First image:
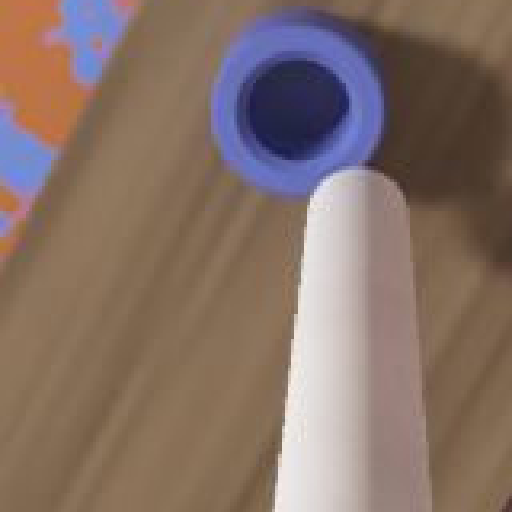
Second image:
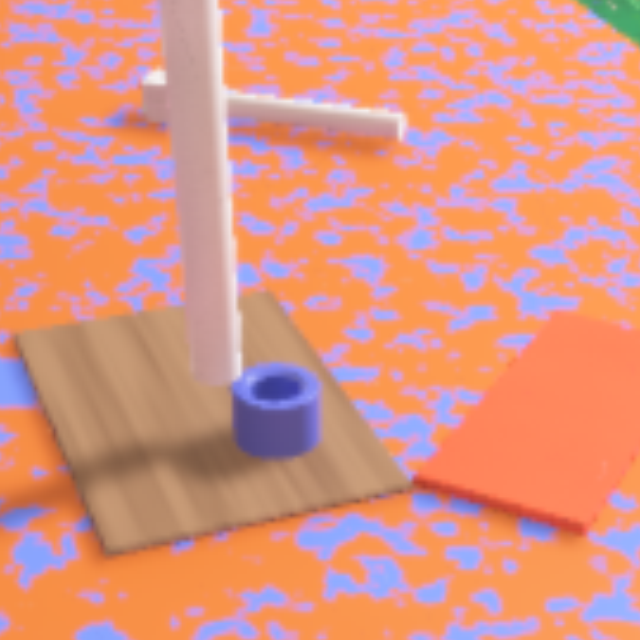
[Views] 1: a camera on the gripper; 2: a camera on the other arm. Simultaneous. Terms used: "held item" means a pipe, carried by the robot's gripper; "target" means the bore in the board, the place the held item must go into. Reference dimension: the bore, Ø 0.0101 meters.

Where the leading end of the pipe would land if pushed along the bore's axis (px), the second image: [216, 378]
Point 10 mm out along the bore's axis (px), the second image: [273, 338]
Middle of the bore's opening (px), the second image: [275, 384]
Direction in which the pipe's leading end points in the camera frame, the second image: [-0.03, 0.75, 0.66]
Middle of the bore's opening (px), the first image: [298, 112]
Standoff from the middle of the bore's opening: 1.4 mm

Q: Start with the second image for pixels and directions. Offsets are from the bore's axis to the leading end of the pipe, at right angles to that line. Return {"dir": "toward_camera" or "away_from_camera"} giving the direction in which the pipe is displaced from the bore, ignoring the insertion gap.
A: {"dir": "away_from_camera"}

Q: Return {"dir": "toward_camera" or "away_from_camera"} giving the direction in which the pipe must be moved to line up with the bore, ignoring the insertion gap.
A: {"dir": "toward_camera"}

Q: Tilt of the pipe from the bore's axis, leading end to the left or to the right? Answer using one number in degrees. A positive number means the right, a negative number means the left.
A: 0
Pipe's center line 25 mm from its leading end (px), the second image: [207, 251]
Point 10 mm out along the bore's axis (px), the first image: [295, 134]
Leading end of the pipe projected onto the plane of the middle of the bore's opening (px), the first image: [358, 213]
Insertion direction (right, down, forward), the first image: [0.01, -0.20, 0.98]
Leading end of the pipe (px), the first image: [358, 216]
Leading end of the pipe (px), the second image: [216, 372]

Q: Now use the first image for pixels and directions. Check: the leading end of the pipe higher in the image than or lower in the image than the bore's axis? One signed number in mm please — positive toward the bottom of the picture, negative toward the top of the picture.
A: 10.0

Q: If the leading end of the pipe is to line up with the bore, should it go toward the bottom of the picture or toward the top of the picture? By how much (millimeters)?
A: 10.0 mm up
